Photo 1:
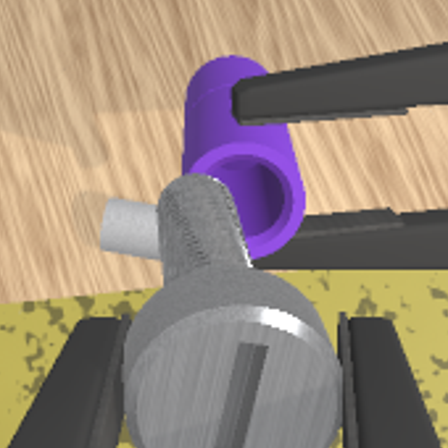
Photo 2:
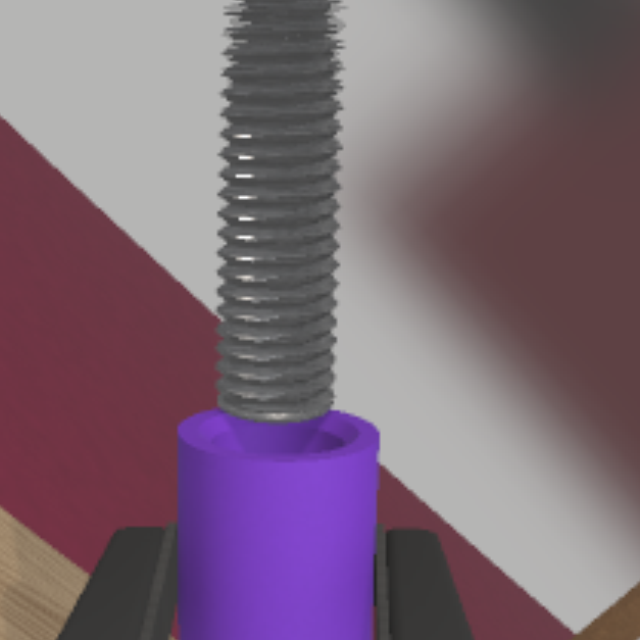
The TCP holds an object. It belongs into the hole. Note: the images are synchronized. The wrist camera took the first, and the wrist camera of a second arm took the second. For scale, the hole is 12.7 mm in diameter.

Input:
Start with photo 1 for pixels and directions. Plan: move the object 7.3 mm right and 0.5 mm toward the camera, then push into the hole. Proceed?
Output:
Not yet. Tilt the object's back end 4° left, pivoting on its leading end. Then make that move, and push it straight in.

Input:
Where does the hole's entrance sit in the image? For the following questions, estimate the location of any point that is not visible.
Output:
(243, 202)

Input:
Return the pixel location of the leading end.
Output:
(195, 208)

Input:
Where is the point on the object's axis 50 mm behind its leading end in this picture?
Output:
(226, 358)

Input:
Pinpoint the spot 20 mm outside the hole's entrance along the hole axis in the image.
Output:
(248, 251)

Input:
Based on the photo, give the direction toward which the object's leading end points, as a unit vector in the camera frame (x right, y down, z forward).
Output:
[-0.16, -0.21, 0.96]

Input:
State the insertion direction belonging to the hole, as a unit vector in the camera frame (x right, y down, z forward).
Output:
[-0.09, -0.22, 0.97]

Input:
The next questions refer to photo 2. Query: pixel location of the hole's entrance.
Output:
(278, 430)

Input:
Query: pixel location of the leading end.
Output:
(275, 404)

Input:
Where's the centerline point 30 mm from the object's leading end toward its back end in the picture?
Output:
(281, 103)

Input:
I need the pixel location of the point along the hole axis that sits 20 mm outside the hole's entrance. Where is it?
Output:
(283, 220)

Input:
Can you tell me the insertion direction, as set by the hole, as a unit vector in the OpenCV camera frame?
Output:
[-0.03, 0.99, 0.13]

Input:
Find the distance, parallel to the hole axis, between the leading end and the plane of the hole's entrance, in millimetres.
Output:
0.5 mm

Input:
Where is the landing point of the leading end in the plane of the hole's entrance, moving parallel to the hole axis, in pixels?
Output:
(274, 409)

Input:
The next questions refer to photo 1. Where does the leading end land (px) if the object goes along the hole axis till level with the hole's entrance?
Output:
(195, 207)

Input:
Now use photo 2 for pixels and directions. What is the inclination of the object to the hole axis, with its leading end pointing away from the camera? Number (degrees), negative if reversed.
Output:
4

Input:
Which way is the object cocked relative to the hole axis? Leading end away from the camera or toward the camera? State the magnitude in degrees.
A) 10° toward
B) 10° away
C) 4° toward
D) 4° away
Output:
D
